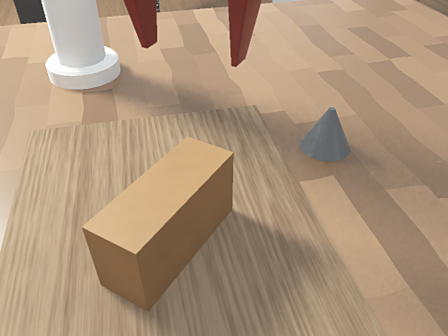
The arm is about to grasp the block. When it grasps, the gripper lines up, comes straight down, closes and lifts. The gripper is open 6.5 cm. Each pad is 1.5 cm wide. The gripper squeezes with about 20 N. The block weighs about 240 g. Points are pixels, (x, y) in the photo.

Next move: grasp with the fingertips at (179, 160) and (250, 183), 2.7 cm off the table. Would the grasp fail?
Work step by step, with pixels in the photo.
Way in: clear.
The fingers overlap it by 3.1 cm from their tips.
Width at the pads: 4.1 cm
Once gripped, the pads press on it head-on.
Weight: about 240 g
Center of mass: (169, 216), 5.6 cm horizontally from the middle of where it's gripped
The pads can hold that.
Answer: No.
